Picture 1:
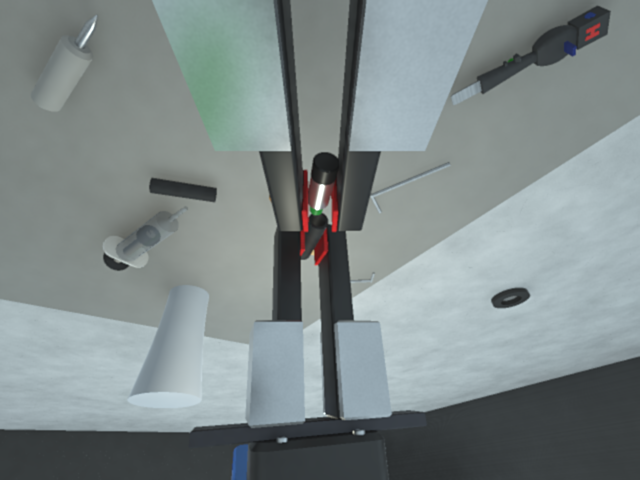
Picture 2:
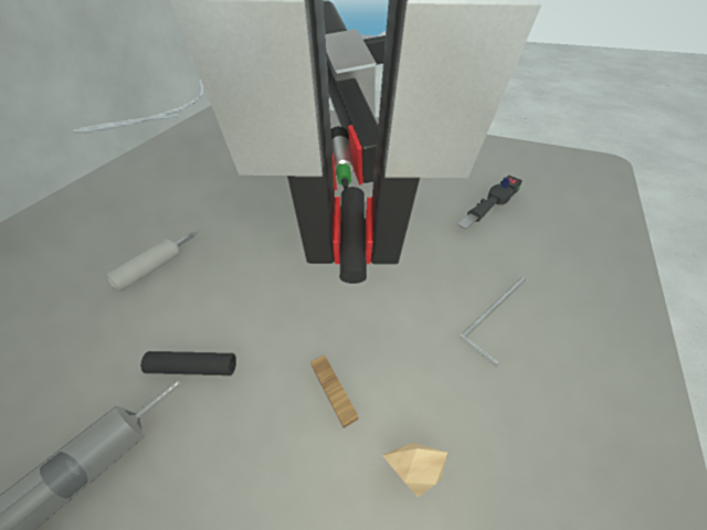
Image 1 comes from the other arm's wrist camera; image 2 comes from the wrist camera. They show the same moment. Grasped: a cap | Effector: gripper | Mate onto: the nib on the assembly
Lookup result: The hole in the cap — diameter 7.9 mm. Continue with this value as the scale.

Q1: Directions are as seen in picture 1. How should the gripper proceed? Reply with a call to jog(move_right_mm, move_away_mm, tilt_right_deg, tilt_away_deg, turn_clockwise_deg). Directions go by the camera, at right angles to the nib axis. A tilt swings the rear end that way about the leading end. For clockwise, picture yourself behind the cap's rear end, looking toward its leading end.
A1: jog(-2.6, -0.4, 7, -1, 0)
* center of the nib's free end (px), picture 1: (314, 214)
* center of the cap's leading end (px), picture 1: (318, 220)
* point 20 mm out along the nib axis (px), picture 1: (310, 233)
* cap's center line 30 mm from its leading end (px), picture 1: (306, 243)
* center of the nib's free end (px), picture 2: (345, 188)
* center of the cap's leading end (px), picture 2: (352, 194)
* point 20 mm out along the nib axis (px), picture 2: (350, 221)
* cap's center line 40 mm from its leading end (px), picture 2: (353, 270)
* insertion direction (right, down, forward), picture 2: [-0.12, -0.84, 0.53]
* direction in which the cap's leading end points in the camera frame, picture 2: [-0.01, -0.87, 0.49]
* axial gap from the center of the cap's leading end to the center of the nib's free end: 0.46 cm
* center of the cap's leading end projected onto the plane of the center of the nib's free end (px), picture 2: (351, 187)
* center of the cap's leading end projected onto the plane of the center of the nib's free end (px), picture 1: (319, 215)
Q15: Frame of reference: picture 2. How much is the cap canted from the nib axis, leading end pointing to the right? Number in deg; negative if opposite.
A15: 7
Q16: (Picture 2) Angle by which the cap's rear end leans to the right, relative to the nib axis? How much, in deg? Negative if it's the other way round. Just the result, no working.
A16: -7
